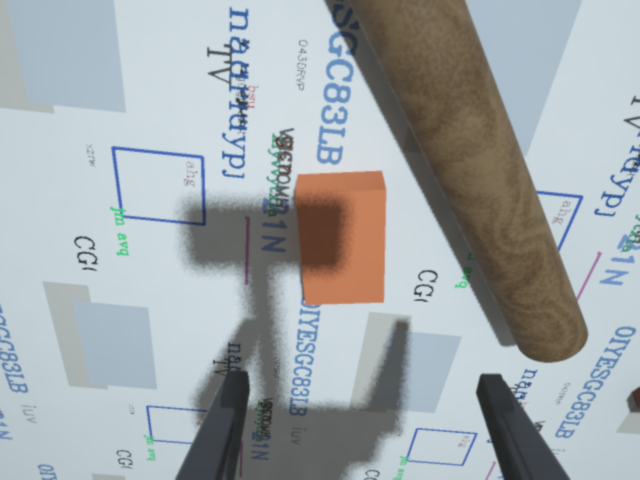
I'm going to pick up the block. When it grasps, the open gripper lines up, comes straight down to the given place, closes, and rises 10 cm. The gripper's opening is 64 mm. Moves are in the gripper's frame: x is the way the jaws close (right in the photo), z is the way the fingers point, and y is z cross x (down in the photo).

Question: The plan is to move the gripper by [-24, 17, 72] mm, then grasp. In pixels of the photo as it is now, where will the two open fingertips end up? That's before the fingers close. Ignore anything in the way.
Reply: [222, 277] and [370, 278]

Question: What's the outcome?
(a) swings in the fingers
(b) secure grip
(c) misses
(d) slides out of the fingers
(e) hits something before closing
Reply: e

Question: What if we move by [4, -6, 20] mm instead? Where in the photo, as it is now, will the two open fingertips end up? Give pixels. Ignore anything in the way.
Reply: [268, 316] and [475, 318]

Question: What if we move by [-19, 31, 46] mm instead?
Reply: [225, 344] and [386, 345]

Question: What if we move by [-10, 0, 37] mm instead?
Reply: [235, 297] and [420, 298]

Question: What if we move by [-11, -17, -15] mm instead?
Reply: [190, 378] and [461, 381]

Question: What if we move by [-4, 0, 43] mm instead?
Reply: [254, 286] and [432, 287]

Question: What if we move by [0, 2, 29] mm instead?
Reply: [262, 315] and [453, 317]
